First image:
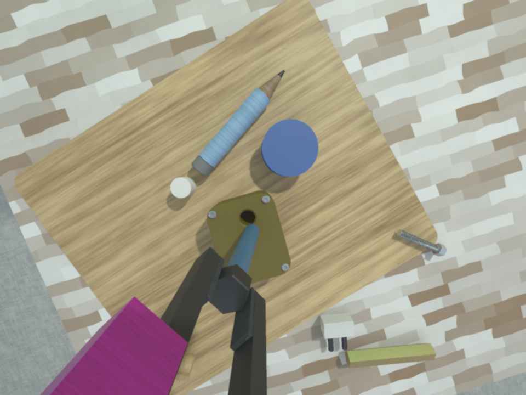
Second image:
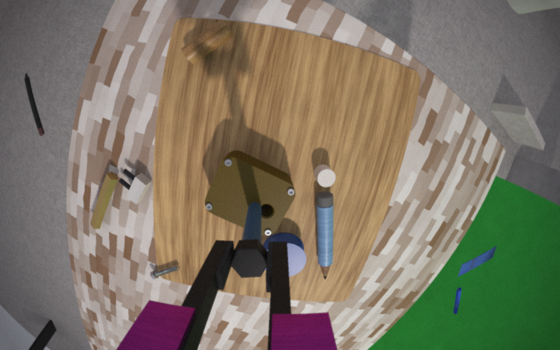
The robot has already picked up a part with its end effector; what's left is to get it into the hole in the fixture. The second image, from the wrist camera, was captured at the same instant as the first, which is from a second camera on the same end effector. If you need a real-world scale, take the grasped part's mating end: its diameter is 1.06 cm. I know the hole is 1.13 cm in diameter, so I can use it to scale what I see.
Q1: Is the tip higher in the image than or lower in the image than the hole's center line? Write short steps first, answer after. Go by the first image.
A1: Tip at (252, 231), hole at (247, 218)
Gap along the axis ≈ 2.7 mm
Pushed straight in, it lands at (252, 230)
Its miss has a component of 12.1 px down in the image
Scale that way ≈ 1.35 px/mm
Offset = 12.1 / 1.35 = 9.0 mm
Answer: lower
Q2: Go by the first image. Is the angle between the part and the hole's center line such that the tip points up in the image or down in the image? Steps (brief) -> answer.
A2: Tip at (252, 231)
50 mm back along its center line: (240, 260)
If it were straight, that would be at (250, 253)
The difference has a component of 7.0 px down in the image
At about 1.86 px/mm, that's 7.0 / 1.86 = 3.8 mm
Its back end leans asin(3.8 / 50) = 4° that way, so its tip points up in the image
Answer: up
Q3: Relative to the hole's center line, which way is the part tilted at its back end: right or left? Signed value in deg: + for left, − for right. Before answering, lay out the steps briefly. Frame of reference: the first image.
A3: Tip at (252, 231)
50 mm back along its center line: (240, 260)
If it were straight, that would be at (250, 253)
The difference has a component of 9.7 px left
At about 1.92 px/mm, that's 9.7 / 1.92 = 5.1 mm
Its back end leans asin(5.1 / 50) = 6° that way, so its tip points right
Answer: 6
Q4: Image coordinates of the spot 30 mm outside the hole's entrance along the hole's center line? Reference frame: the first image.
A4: (245, 227)
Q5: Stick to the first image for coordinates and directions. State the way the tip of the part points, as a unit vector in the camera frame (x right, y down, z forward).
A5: [0.08, -0.18, 0.98]
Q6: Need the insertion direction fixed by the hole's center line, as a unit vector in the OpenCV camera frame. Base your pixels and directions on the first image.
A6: [-0.03, -0.10, 0.99]
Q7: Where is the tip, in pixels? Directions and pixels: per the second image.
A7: (254, 208)
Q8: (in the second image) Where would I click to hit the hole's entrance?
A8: (266, 211)
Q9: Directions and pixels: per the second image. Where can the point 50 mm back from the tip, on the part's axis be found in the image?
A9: (252, 235)
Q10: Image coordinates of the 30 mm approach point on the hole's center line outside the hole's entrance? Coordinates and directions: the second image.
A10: (266, 230)
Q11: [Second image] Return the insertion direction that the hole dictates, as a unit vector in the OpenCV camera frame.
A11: [-0.06, -0.29, 0.96]
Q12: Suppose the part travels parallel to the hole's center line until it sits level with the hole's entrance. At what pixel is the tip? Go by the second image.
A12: (255, 207)
